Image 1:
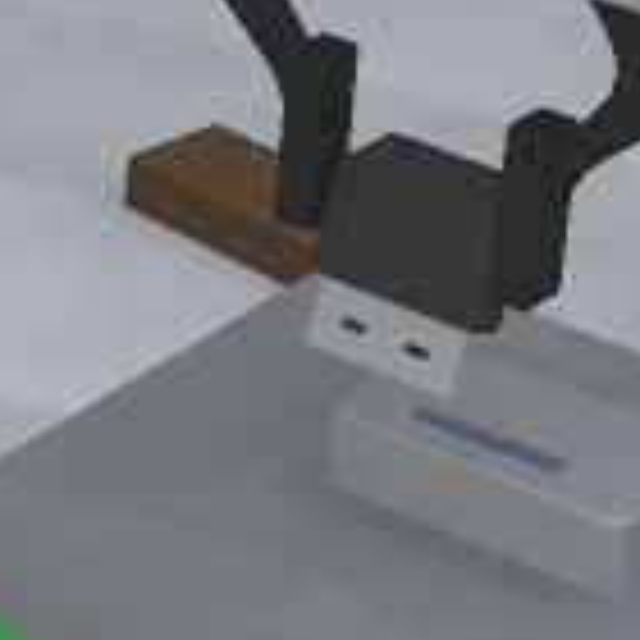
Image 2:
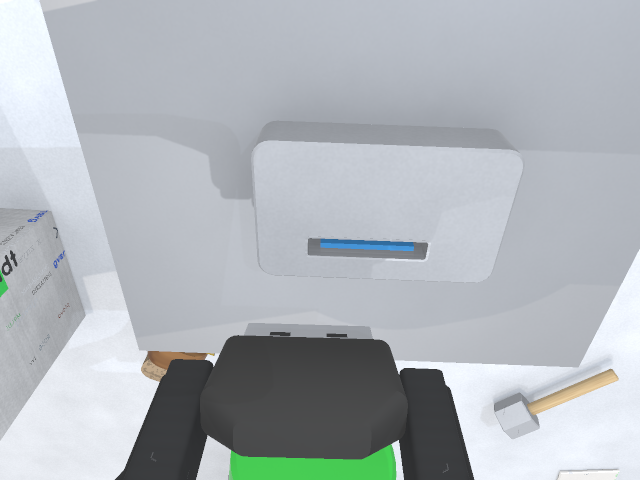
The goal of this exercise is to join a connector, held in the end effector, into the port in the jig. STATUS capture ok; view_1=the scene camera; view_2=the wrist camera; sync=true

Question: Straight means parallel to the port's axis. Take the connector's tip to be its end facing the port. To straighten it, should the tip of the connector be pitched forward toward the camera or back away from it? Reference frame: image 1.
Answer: The tip should be pitched back away from the camera.
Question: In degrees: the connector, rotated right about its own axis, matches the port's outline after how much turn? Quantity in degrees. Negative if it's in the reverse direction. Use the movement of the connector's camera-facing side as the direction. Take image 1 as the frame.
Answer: 0
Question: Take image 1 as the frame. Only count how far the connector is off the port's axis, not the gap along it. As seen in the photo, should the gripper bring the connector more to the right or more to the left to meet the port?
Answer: It should bring it more to the right.
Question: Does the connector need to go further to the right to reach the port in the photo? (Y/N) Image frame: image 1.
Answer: Y
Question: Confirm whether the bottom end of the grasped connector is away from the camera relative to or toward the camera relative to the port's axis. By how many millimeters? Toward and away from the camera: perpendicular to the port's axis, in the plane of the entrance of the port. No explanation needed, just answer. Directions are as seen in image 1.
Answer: toward, 6.2 mm
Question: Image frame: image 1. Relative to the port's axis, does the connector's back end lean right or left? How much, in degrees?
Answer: right, 10 degrees
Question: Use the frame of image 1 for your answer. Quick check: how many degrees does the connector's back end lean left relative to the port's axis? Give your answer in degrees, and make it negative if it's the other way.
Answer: -10
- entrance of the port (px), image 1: (488, 439)
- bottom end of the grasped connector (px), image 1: (381, 371)
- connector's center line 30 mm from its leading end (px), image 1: (437, 183)
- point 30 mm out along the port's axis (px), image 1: (507, 264)
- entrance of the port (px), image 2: (367, 249)
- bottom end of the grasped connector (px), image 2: (309, 333)
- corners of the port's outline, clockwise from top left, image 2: (307, 237), (428, 242), (425, 259), (307, 255)
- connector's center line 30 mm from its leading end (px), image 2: (303, 419)
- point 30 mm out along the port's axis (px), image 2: (378, 350)
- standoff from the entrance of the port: 12.8 mm
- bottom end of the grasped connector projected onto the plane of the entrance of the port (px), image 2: (311, 294)
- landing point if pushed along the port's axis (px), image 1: (373, 445)
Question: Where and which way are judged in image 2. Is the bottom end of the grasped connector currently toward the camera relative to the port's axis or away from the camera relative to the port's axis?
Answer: away
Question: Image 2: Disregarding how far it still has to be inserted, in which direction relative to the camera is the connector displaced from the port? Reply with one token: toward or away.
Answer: away
